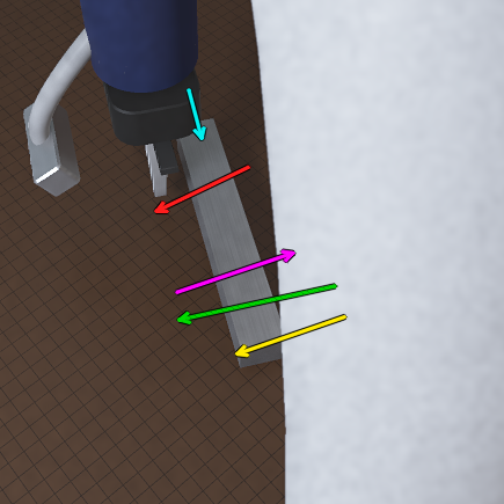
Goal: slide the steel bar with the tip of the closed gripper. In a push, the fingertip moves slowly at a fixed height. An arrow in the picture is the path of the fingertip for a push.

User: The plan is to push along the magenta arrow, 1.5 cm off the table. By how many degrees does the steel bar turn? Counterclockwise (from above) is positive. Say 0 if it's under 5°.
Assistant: 33
